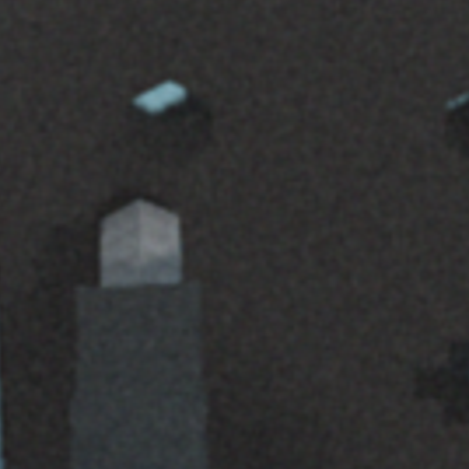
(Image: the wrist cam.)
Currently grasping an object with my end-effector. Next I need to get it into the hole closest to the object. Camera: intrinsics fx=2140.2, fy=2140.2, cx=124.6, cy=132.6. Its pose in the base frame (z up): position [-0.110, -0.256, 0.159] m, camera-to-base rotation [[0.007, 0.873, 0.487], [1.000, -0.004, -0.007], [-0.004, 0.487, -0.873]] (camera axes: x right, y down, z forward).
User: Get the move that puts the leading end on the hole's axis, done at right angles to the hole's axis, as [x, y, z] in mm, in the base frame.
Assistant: [-6.3, 2.2, 0.0]
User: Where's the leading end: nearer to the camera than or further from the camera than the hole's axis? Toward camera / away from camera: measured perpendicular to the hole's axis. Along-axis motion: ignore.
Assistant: further
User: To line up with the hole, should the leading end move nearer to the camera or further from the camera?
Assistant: nearer
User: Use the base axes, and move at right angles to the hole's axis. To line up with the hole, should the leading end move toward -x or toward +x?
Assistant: -x
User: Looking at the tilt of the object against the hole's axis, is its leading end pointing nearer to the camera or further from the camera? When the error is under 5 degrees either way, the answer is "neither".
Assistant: neither
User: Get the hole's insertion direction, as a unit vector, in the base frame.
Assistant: [0.00, 0.00, -1.00]
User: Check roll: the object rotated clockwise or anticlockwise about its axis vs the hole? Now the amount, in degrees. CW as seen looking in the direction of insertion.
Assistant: 3 degrees anticlockwise
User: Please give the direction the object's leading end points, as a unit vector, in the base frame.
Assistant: [0.00, 0.00, -1.00]
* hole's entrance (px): [169, 126]
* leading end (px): [141, 235]
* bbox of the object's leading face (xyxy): [103, 200, 179, 269]
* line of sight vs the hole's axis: 29 degrees
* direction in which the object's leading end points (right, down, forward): [0.00, -0.49, 0.87]
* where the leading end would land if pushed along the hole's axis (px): [141, 196]
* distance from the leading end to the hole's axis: 7 mm
